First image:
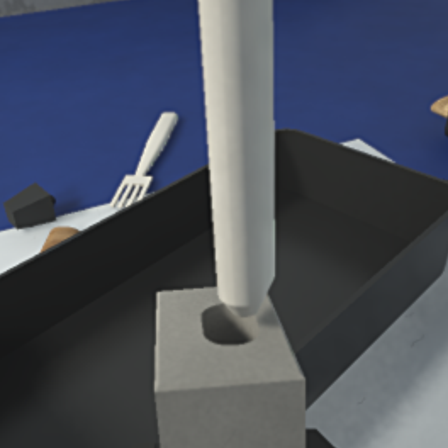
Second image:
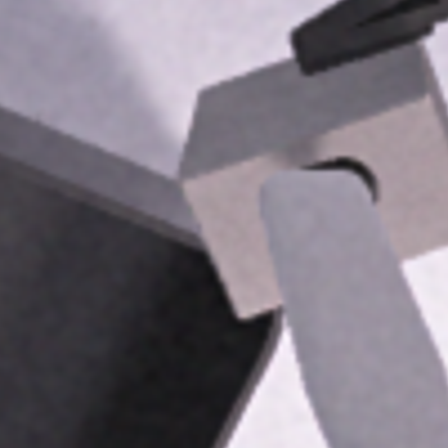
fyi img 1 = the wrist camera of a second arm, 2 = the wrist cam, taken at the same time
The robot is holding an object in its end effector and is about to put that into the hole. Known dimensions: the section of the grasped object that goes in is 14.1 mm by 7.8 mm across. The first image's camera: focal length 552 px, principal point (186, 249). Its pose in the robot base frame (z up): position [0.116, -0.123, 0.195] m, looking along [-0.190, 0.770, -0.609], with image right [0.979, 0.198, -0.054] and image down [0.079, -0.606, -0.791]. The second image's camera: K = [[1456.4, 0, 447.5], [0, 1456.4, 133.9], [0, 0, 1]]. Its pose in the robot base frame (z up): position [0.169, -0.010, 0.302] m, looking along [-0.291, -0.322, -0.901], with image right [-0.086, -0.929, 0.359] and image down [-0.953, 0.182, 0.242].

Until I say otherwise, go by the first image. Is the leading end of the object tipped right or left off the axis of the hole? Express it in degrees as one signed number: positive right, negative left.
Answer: 0

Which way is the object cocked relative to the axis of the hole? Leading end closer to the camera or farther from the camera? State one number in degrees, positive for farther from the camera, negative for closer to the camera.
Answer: 8

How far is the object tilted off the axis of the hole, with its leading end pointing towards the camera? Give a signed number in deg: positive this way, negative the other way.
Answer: -8

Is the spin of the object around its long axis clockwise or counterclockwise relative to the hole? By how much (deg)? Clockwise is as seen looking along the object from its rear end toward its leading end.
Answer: 25° clockwise

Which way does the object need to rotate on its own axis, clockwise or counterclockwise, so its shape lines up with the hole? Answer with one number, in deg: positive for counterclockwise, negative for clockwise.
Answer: 25

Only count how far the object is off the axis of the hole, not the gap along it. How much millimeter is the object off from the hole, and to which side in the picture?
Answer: 3.4 mm to the right

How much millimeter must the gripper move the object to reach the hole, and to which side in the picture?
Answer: 3.4 mm to the left

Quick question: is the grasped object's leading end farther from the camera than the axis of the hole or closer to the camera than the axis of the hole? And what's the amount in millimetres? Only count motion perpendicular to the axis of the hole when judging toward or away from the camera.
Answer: 0.4 mm farther

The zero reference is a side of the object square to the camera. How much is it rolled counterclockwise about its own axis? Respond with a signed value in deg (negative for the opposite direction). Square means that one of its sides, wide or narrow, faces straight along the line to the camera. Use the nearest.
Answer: -18
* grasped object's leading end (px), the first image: (247, 303)
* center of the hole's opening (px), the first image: (229, 322)
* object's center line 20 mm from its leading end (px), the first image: (244, 197)
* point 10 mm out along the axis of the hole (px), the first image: (226, 270)
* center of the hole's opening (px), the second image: (319, 199)
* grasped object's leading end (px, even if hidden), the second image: (309, 187)
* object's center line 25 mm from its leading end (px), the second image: (337, 267)
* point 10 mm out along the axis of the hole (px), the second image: (319, 231)
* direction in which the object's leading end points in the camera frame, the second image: [-0.21, -0.33, 0.92]
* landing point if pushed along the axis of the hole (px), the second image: (310, 176)
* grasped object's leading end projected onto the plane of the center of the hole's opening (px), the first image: (248, 321)

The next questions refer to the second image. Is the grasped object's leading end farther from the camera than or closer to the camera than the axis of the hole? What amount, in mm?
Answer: 3.1 mm closer

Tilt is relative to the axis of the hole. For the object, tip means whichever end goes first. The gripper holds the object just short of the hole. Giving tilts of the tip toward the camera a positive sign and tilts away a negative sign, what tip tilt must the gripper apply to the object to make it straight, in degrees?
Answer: +2°
